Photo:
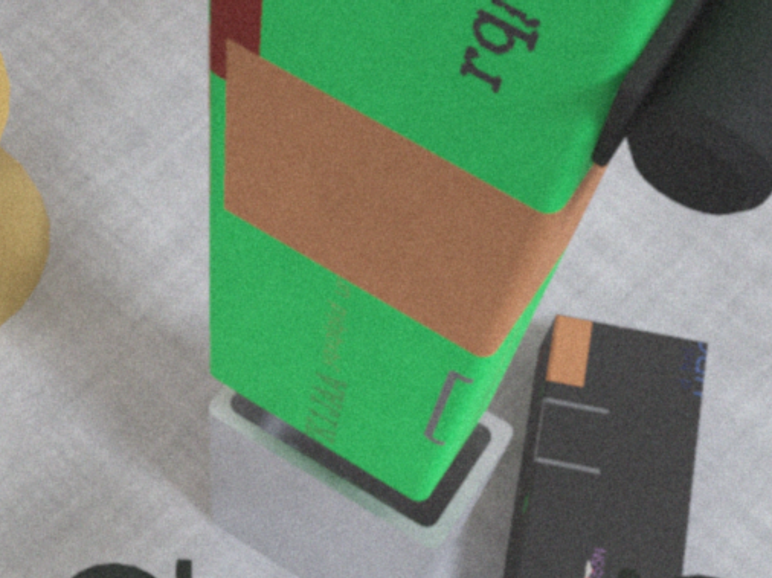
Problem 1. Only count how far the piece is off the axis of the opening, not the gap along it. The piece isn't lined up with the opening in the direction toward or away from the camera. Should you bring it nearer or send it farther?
Farther
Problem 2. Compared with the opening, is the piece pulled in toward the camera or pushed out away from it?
Pulled in
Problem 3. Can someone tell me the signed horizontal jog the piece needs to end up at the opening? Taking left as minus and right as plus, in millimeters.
+3 mm
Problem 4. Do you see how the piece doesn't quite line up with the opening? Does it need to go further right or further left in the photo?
It needs to go further right.
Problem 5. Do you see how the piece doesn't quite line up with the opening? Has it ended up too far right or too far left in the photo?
It's ended up too far left.
